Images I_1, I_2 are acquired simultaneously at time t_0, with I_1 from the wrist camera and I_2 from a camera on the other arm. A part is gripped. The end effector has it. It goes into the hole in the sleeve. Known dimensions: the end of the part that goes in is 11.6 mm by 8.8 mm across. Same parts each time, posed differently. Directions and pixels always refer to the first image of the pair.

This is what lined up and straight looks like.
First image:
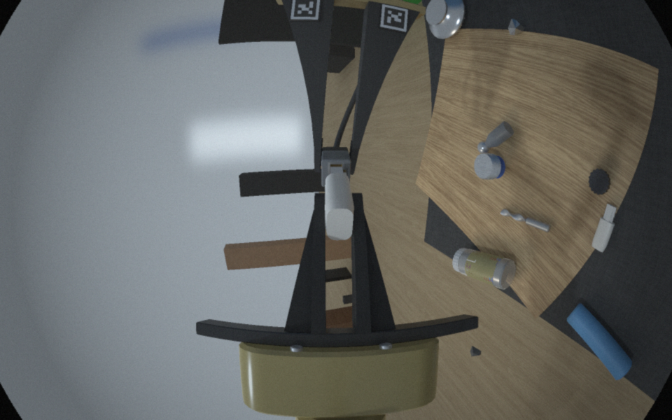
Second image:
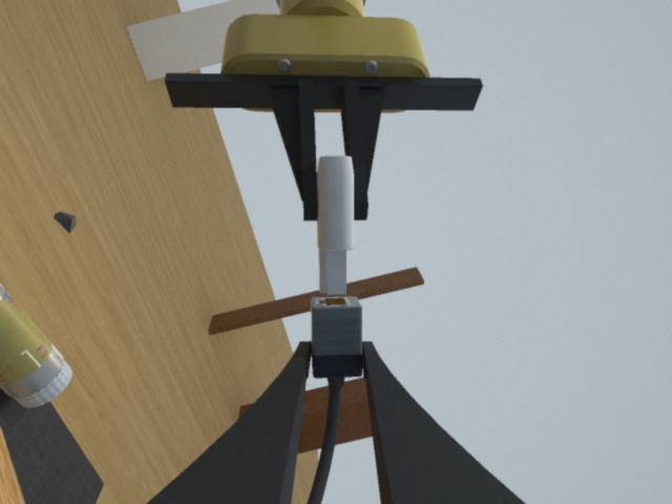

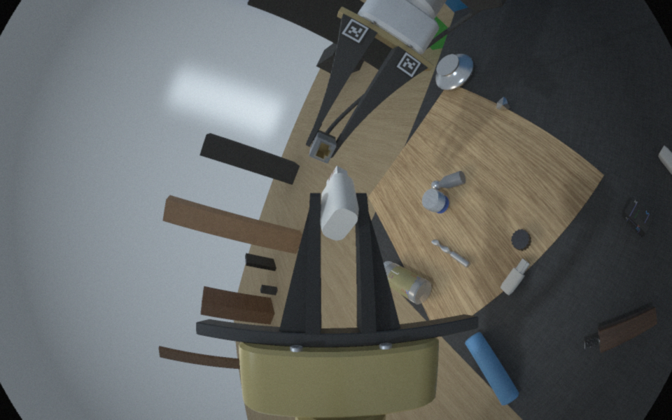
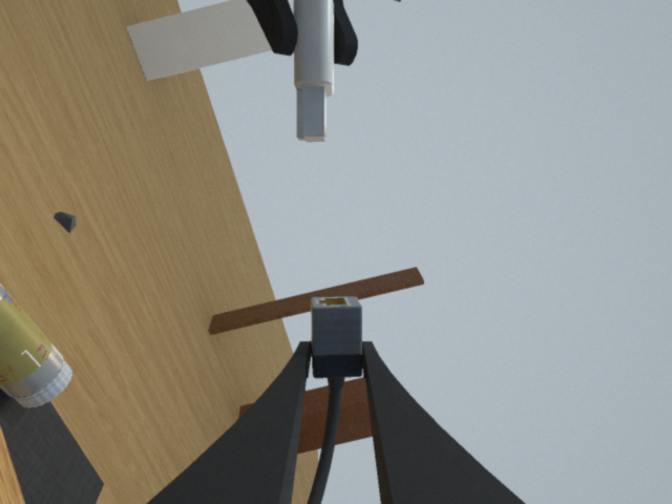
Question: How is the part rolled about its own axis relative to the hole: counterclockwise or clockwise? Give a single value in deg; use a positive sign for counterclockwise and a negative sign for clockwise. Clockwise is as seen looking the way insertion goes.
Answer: -5
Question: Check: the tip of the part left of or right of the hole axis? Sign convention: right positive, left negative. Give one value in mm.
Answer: 9
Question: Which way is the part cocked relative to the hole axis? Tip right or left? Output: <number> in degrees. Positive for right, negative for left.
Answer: 0
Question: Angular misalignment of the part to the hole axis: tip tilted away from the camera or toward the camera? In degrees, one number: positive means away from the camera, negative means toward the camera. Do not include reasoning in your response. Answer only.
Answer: 0
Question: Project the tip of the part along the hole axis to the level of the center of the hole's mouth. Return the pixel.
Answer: (334, 146)
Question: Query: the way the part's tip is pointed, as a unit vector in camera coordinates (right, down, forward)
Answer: [-0.01, -0.55, 0.83]
